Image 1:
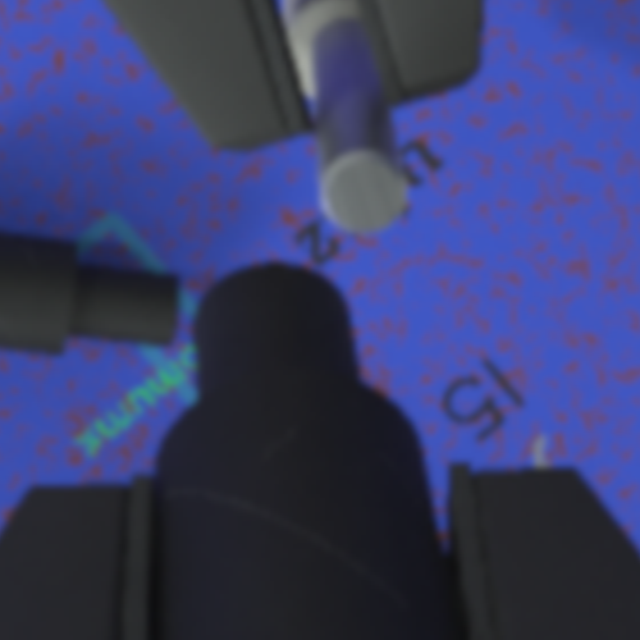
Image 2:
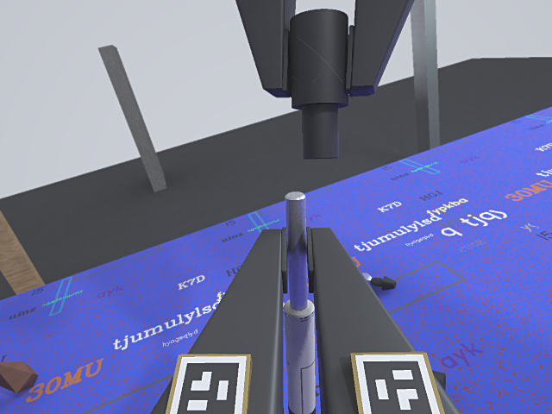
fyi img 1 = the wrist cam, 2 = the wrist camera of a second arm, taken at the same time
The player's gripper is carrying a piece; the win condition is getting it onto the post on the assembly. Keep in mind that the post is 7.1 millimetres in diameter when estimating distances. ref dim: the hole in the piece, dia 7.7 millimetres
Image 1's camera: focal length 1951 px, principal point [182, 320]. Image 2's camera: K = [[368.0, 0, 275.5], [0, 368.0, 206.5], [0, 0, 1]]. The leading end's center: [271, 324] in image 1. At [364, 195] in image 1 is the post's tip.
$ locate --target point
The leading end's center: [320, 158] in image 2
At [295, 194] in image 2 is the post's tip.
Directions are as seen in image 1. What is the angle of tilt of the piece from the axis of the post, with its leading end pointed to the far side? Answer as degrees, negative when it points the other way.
-15
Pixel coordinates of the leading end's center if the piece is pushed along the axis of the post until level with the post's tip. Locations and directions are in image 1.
[271, 271]
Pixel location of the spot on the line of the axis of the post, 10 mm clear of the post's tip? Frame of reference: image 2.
[294, 167]
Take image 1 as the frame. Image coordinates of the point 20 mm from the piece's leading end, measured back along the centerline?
[291, 499]
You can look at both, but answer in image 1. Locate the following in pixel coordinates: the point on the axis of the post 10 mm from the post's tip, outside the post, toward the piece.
[369, 236]
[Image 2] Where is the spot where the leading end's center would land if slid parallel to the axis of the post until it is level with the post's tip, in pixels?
[320, 189]
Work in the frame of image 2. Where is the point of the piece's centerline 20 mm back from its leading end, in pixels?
[319, 99]
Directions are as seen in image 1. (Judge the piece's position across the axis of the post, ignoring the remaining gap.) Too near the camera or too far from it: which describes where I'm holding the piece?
Too far from it.
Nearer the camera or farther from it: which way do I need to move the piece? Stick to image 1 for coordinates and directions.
Nearer the camera.
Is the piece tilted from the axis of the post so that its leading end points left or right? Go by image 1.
left
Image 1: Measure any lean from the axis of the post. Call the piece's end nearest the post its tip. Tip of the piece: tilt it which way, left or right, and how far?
3° to the right
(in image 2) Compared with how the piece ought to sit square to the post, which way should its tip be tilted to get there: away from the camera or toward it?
Away from the camera
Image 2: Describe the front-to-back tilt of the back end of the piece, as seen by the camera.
Leaning away from the camera
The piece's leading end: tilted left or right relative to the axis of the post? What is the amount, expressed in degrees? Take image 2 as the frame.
0°
